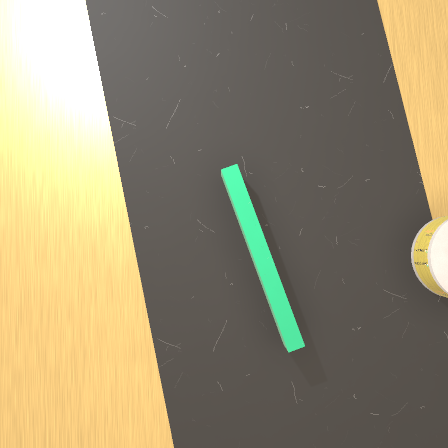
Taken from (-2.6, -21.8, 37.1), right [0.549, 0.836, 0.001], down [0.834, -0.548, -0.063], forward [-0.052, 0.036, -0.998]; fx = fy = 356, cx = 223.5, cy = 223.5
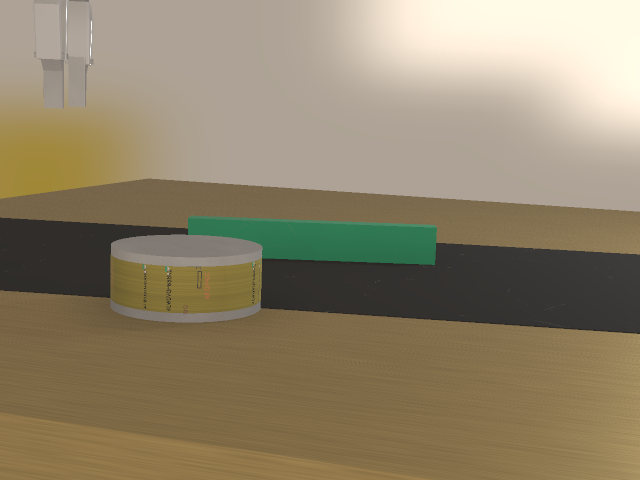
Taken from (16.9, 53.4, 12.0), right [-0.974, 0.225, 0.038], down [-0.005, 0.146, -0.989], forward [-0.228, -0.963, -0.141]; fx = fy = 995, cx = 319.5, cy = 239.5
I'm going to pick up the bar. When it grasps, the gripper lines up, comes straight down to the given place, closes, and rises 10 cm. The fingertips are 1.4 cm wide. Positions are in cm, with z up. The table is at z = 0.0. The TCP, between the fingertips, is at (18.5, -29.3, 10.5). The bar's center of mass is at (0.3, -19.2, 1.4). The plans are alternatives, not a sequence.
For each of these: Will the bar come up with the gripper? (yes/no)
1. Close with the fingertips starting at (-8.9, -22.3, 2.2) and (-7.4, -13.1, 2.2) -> yes
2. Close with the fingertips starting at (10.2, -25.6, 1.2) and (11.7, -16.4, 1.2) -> no
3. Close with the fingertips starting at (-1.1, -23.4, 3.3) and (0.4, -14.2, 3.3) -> no
